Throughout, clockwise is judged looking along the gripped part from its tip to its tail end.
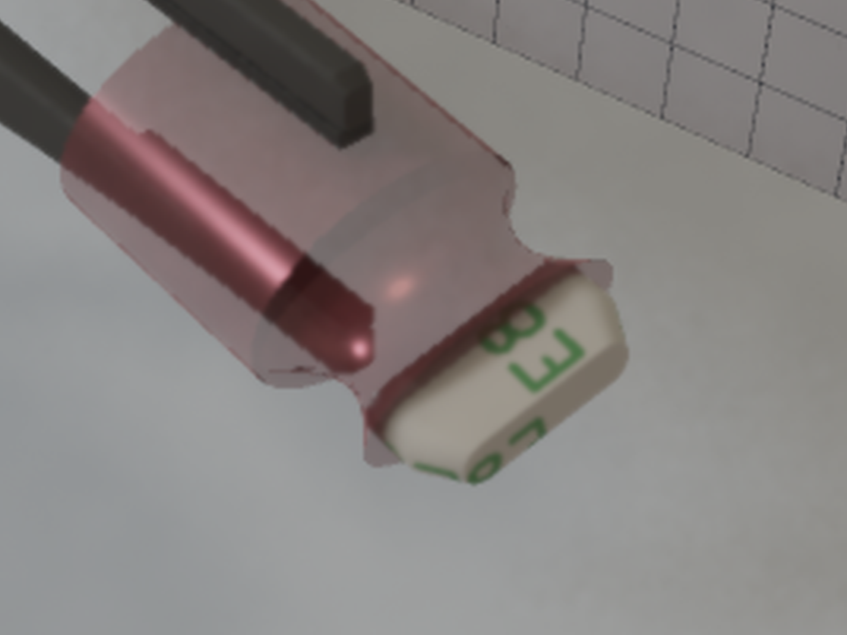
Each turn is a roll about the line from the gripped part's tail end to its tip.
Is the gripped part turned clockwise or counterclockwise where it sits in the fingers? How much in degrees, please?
counterclockwise, 15.7°
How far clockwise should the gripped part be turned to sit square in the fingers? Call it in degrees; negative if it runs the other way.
15.7
